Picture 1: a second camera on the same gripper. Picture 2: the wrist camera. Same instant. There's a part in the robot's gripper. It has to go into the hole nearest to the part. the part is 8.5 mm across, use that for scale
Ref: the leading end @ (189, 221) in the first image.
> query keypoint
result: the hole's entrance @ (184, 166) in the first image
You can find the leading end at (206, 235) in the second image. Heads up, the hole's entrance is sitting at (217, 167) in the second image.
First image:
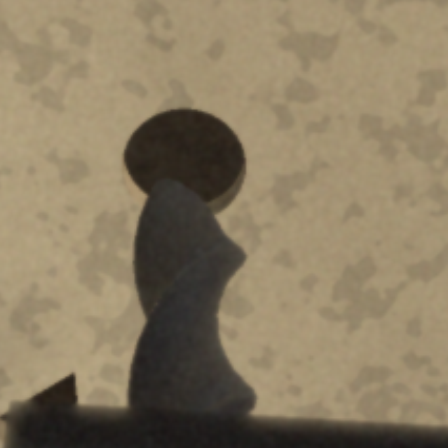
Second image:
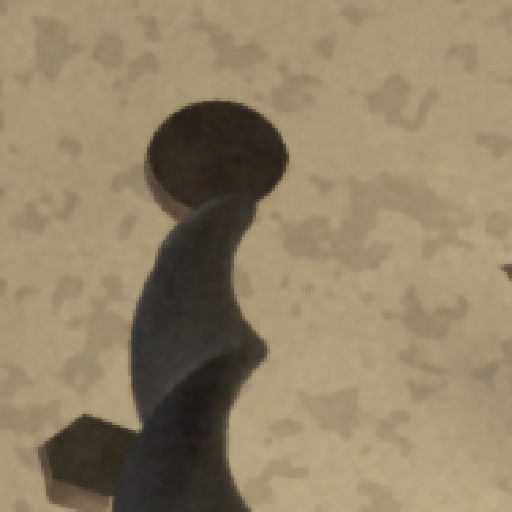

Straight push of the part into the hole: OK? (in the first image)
Yes. It's lined up and straight, so slide it straight in.
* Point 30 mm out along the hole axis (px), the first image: (182, 334)
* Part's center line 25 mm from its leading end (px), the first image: (192, 377)
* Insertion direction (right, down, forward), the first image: [0.01, -0.42, 0.91]
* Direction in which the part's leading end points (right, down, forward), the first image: [0.01, -0.42, 0.91]
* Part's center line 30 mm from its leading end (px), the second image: (192, 464)
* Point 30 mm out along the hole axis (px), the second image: (205, 371)
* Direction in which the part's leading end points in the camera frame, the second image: [0.01, -0.30, 0.95]
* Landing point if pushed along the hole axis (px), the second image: (210, 161)
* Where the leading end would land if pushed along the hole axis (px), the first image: (189, 161)
